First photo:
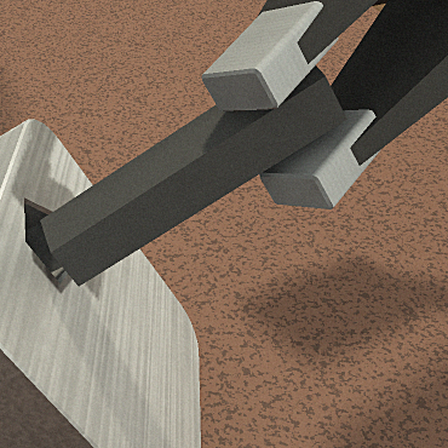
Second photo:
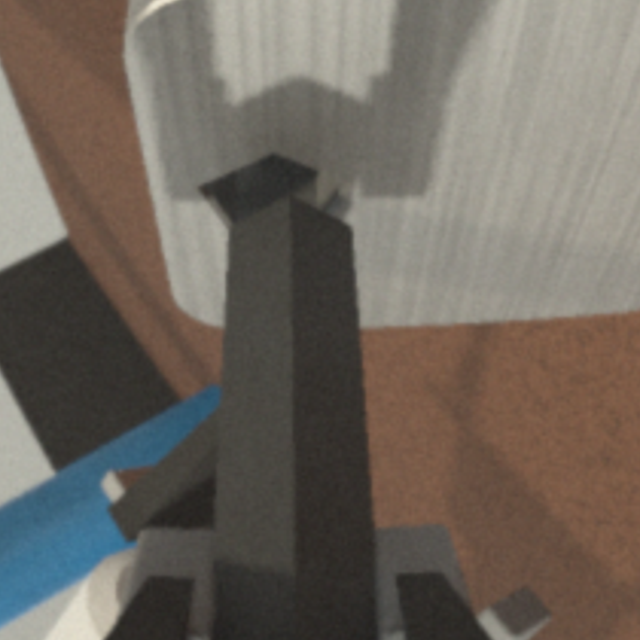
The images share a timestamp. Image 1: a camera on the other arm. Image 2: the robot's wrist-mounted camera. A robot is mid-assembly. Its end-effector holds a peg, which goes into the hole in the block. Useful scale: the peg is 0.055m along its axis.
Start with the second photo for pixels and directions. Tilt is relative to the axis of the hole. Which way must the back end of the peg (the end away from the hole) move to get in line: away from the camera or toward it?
Away from the camera
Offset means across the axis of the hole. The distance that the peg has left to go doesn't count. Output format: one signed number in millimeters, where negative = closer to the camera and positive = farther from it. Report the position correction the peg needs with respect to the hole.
-5
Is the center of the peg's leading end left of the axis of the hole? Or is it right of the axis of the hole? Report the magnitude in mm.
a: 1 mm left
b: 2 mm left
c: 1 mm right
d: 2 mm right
d
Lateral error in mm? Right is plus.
2 mm
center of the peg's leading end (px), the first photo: (62, 253)
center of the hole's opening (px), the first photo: (49, 239)
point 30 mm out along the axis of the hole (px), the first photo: (183, 170)
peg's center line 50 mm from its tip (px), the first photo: (297, 103)
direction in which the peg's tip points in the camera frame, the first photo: [-0.83, 0.51, 0.23]
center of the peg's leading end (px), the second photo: (290, 240)
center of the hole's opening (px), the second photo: (275, 200)
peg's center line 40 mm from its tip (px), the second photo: (294, 541)
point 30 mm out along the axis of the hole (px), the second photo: (277, 441)
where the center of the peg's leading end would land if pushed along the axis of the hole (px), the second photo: (290, 220)
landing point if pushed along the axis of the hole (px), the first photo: (50, 259)
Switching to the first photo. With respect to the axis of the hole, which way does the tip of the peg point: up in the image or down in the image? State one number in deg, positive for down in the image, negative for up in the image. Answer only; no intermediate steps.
6
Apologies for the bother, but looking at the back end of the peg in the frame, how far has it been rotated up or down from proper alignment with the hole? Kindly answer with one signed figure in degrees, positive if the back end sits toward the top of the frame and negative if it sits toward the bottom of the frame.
+6°
